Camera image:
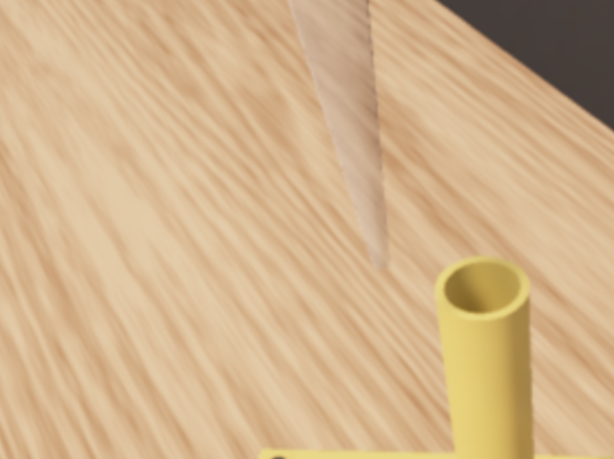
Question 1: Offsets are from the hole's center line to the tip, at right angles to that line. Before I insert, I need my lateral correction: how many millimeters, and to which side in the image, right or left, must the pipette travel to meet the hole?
13.7 mm, right

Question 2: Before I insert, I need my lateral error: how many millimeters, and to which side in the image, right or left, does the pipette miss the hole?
13.7 mm, left

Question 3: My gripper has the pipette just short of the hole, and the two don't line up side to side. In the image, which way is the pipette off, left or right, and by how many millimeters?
Left, 13.7 mm

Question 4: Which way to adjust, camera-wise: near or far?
Far.

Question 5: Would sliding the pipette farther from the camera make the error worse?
No

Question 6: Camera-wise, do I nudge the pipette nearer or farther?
farther

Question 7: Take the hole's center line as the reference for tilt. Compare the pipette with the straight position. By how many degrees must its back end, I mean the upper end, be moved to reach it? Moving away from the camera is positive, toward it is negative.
-4°

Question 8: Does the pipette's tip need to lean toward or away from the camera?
It needs to lean away from the camera.
